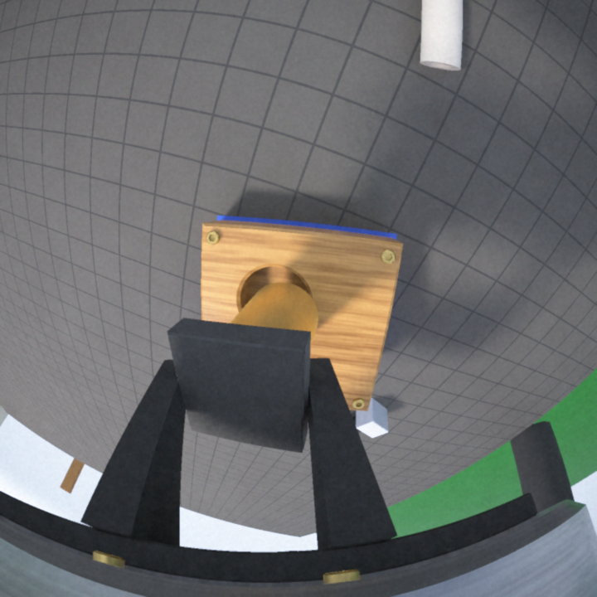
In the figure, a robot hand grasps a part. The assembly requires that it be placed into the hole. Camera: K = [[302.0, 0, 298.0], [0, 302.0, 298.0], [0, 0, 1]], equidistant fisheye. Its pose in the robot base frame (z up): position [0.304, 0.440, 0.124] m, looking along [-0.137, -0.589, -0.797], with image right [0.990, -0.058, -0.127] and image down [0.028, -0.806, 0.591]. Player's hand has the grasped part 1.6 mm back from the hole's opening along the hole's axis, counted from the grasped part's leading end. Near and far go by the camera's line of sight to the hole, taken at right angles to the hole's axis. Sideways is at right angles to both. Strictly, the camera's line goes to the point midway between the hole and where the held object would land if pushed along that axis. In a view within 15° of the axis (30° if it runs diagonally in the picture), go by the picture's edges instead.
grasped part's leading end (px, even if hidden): [284, 313]
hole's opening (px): [273, 302]
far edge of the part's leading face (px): [273, 336]
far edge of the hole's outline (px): [259, 331]
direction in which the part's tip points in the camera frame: [0.19, -0.36, 0.91]
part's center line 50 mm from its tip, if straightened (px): [255, 384]
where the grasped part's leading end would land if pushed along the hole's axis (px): [285, 312]
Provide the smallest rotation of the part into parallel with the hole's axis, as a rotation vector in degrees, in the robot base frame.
[-4, 5, -2]
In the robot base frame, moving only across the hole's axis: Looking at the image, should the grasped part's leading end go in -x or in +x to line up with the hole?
-x
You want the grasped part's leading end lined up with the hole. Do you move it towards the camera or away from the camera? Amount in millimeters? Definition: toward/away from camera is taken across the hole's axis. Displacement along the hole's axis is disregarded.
towards, 2 mm
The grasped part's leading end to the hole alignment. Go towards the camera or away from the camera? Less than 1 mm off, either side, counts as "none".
towards
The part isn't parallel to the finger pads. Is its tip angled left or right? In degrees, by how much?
right, 15°
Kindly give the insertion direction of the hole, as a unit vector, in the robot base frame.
[-0.04, -0.33, -0.94]
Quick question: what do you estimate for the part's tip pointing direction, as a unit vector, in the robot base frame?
[0.05, -0.25, -0.97]
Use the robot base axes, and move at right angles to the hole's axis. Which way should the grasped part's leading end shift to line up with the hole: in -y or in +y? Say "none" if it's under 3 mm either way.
+y
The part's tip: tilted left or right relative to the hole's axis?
right
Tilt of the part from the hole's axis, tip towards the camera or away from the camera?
towards
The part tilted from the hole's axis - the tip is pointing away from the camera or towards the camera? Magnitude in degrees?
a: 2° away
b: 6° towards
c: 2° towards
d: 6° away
b
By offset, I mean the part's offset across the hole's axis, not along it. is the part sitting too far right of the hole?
yes
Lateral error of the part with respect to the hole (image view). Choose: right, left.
Right
